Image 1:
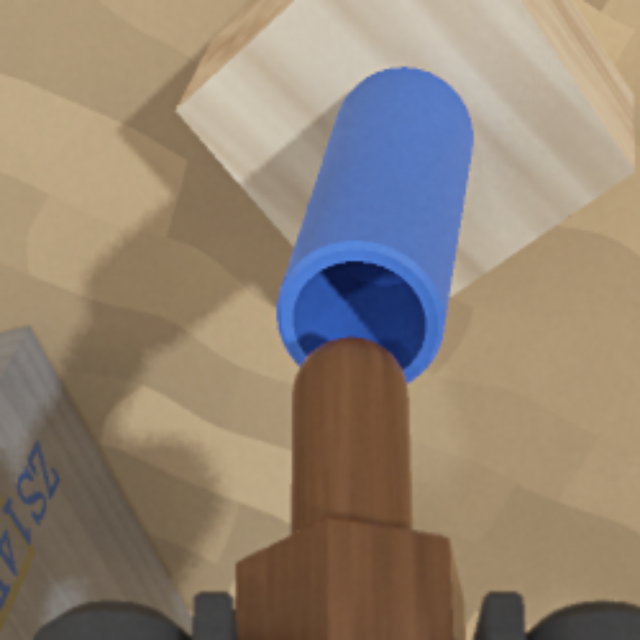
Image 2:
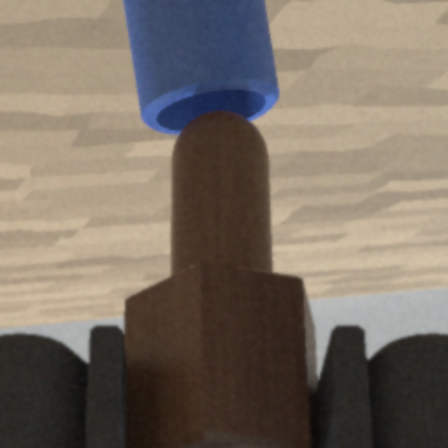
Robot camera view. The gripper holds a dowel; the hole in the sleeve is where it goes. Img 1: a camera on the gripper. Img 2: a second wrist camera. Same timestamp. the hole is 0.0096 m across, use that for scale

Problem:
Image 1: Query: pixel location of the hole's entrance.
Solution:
(359, 324)
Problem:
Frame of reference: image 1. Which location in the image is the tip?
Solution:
(349, 351)
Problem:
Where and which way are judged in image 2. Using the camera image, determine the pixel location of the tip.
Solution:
(219, 122)
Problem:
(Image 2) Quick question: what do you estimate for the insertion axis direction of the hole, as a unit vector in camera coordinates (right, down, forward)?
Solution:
[-0.15, -0.99, 0.03]
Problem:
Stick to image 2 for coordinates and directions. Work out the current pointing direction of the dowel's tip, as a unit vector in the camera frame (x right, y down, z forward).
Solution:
[0.00, -0.93, 0.37]
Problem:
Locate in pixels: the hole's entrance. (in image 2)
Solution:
(211, 111)
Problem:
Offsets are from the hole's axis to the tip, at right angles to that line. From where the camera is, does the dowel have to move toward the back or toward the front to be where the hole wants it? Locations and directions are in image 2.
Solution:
back
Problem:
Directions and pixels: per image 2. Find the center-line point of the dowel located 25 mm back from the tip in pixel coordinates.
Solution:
(223, 390)
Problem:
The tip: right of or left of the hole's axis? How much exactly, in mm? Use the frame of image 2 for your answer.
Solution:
Right, 0.6 mm
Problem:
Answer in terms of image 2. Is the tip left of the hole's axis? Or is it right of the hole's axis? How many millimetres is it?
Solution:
Right, 0.6 mm
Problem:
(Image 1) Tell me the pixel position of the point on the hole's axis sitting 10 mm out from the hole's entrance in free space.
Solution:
(339, 404)
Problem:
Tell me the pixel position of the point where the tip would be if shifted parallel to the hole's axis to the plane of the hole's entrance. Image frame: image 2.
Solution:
(216, 105)
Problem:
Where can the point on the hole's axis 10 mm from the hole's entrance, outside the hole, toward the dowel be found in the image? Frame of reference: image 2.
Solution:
(229, 225)
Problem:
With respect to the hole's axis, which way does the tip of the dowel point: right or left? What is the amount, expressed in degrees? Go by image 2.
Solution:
Right, 7 deg
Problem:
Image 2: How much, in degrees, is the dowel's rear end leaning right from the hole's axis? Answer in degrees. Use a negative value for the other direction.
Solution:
-7
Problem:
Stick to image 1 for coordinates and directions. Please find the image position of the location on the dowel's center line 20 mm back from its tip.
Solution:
(353, 601)
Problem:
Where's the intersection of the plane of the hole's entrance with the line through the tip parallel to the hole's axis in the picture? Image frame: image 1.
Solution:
(352, 339)
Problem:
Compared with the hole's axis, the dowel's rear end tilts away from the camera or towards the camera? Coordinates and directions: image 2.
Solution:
Towards
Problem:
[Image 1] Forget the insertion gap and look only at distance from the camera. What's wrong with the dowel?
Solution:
Too far from the camera.
